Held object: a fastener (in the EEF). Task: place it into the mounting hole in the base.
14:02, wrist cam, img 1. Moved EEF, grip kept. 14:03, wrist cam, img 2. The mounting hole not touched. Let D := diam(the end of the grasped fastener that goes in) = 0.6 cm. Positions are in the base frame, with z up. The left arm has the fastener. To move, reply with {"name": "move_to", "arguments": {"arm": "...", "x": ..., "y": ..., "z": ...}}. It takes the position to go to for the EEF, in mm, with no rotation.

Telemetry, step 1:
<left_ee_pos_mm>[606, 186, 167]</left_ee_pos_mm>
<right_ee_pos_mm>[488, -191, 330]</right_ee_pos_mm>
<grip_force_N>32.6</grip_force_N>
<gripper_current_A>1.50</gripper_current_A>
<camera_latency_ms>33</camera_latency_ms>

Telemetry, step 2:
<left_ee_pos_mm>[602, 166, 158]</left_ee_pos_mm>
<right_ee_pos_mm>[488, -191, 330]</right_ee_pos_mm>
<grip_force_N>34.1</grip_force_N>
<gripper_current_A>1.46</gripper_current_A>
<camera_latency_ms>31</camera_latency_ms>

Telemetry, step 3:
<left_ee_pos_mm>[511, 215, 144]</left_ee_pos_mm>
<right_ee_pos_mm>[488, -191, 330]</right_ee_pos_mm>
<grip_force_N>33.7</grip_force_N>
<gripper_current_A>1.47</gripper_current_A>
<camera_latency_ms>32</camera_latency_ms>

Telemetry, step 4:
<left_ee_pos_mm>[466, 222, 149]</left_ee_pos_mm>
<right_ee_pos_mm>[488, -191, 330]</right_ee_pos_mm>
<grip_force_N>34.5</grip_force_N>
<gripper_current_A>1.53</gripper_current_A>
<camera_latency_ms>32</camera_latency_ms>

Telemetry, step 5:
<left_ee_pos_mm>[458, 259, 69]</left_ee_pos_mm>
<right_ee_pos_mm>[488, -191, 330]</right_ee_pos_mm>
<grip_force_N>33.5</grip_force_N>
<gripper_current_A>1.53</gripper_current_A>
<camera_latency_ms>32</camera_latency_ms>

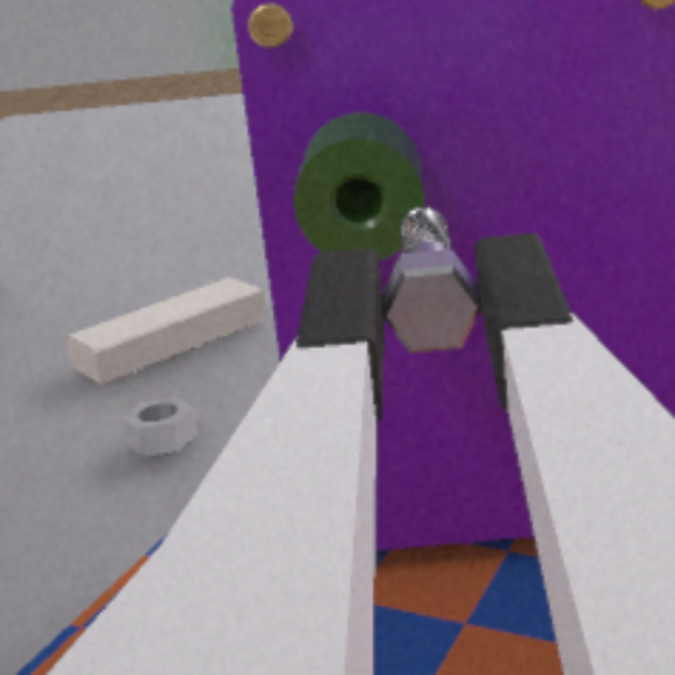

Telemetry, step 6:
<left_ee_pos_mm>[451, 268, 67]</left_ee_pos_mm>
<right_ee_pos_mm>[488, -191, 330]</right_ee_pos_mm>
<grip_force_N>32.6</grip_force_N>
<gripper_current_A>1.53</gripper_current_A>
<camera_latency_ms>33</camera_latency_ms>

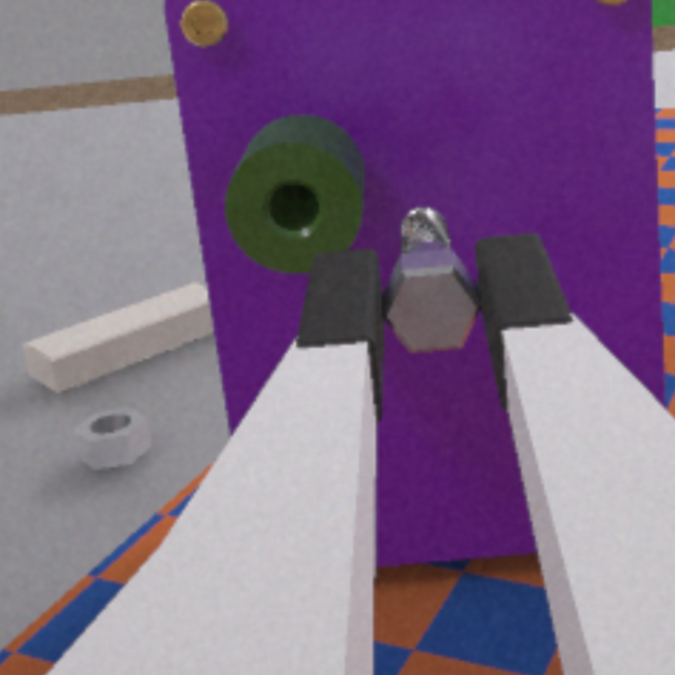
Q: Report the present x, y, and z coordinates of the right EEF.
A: [488, -191, 330]
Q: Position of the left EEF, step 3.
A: [511, 215, 144]
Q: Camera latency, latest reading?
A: 33 ms
